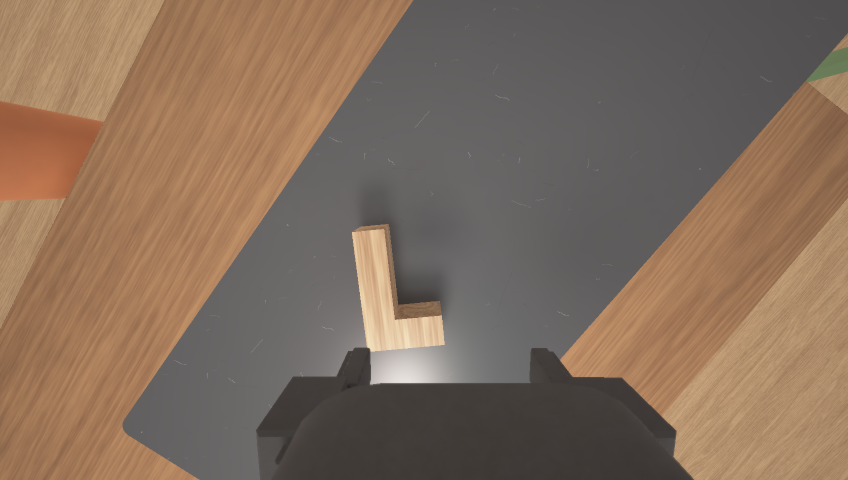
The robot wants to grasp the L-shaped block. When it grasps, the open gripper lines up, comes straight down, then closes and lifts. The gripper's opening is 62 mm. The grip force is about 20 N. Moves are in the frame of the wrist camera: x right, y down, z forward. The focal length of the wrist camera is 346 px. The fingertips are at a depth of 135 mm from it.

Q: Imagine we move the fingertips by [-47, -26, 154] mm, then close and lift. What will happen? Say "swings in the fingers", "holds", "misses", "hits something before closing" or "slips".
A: holds

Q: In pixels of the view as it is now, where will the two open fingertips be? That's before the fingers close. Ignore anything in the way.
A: [343, 267] and [417, 267]

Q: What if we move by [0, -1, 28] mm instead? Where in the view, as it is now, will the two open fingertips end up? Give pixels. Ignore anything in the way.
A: [380, 340] and [511, 340]

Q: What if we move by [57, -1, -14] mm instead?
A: [528, 376] and [705, 376]

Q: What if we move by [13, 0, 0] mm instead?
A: [405, 363] and [563, 364]

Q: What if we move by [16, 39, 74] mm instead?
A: [416, 383] and [519, 383]
